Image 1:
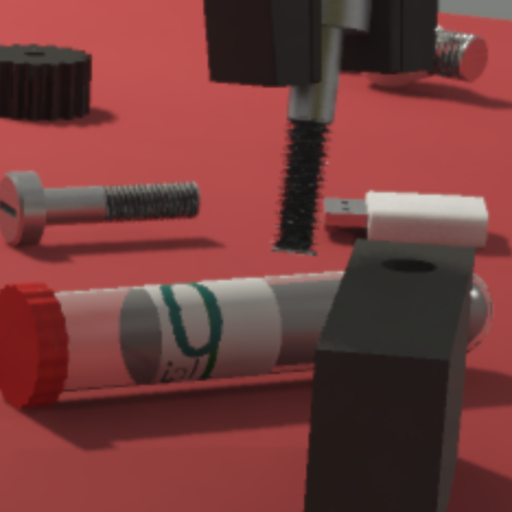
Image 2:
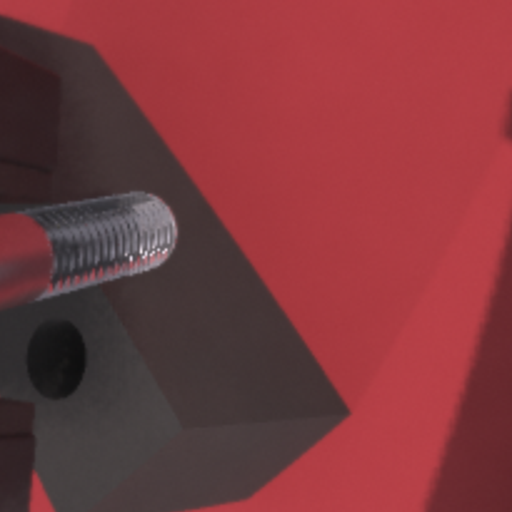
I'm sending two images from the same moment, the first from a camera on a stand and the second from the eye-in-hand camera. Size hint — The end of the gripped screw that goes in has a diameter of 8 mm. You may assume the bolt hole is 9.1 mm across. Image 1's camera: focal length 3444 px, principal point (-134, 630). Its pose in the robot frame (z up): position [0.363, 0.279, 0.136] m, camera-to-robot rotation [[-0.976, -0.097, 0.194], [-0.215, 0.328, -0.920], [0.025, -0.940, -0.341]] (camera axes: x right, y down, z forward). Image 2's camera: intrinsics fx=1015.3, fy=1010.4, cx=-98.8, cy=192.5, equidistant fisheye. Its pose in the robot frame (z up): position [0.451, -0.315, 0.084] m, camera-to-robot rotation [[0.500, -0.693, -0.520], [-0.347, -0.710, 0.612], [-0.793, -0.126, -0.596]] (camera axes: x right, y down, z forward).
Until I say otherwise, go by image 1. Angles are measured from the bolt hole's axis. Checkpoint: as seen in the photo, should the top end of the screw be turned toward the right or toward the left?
left
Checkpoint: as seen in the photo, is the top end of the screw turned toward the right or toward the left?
right
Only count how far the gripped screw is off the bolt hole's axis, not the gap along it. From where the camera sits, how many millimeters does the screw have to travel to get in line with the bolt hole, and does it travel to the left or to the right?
18.4 mm, to the right
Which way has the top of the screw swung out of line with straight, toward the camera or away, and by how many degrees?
Away from the camera, 15°
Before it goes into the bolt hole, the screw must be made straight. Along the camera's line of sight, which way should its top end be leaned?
Toward the camera
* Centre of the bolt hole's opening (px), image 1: (408, 265)
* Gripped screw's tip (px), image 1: (293, 253)
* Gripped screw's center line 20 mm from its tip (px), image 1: (308, 128)
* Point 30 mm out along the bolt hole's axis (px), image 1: (423, 80)
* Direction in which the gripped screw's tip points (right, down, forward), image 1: [-0.11, 0.99, 0.10]
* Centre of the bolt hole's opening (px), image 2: (55, 358)
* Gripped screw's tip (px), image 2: (144, 230)
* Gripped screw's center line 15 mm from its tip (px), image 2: (59, 249)
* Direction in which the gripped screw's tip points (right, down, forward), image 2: [0.69, -0.08, 0.72]
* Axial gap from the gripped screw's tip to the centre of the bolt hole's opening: 1.1 mm
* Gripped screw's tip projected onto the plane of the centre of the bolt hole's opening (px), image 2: (151, 231)
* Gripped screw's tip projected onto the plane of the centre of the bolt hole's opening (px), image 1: (293, 260)
